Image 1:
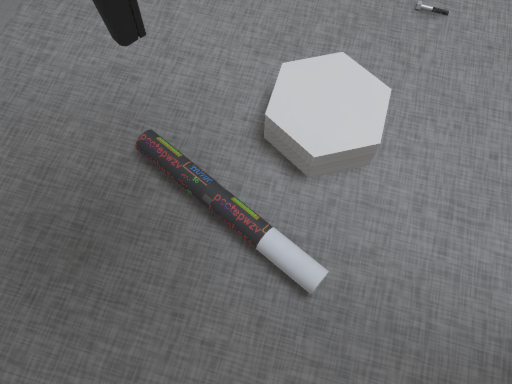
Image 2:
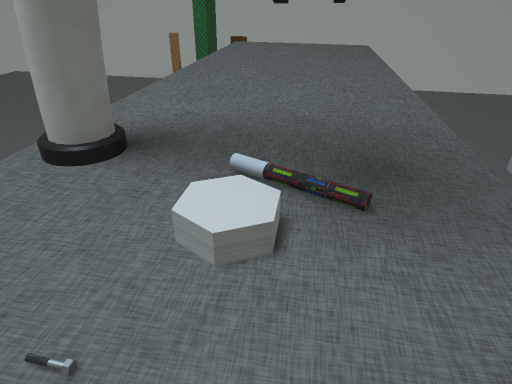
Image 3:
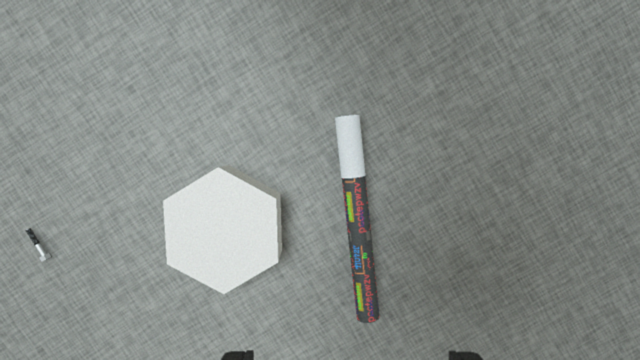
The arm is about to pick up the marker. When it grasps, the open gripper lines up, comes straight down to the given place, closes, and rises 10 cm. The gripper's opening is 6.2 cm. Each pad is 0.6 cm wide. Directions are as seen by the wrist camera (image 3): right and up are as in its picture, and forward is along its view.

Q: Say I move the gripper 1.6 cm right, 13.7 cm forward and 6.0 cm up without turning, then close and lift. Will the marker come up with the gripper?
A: Yes

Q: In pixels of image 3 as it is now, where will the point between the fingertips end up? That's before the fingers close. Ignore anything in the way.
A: (358, 175)
